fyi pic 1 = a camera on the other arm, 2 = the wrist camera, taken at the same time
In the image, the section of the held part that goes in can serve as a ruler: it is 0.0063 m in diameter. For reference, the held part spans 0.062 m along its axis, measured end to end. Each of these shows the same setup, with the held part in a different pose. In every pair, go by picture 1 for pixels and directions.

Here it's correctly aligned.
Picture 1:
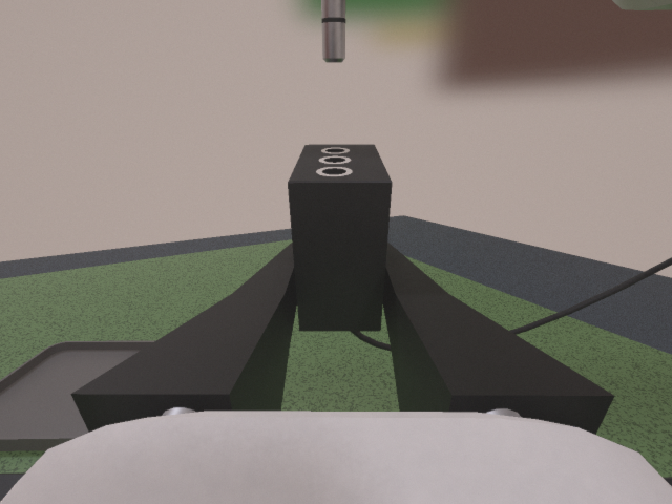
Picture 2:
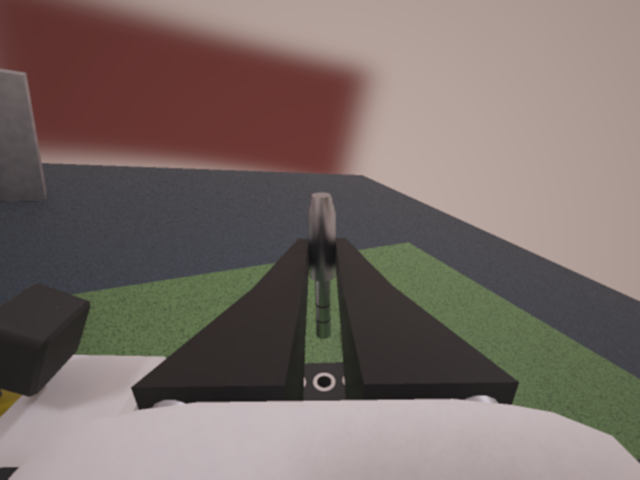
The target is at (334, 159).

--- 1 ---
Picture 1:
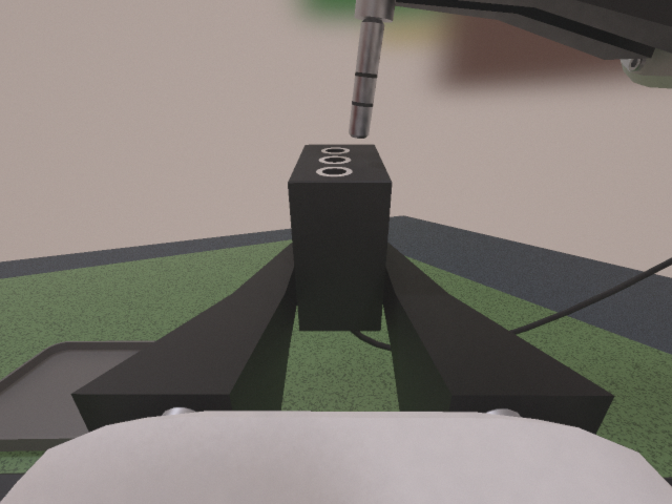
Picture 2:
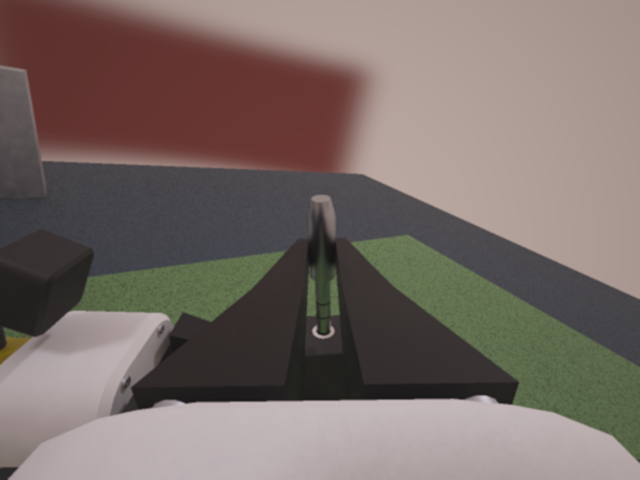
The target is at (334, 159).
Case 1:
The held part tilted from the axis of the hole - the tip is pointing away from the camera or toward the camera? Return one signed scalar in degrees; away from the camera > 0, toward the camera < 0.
0

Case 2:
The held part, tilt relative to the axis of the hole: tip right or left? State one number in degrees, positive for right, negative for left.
-6
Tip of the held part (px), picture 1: (358, 137)

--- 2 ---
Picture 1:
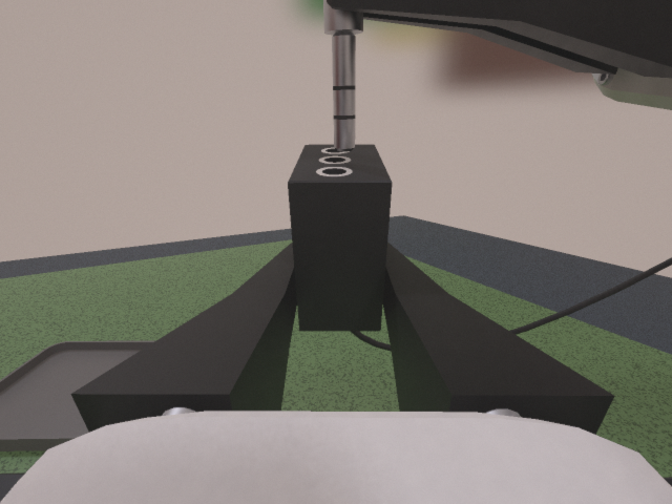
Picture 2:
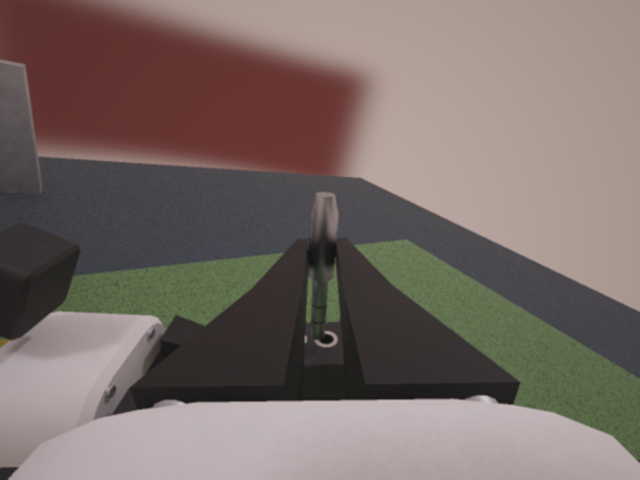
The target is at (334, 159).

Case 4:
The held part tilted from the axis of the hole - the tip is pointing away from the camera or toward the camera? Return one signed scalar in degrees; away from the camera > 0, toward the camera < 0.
-2

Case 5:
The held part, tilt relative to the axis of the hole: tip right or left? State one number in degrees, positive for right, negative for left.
1
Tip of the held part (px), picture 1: (344, 150)
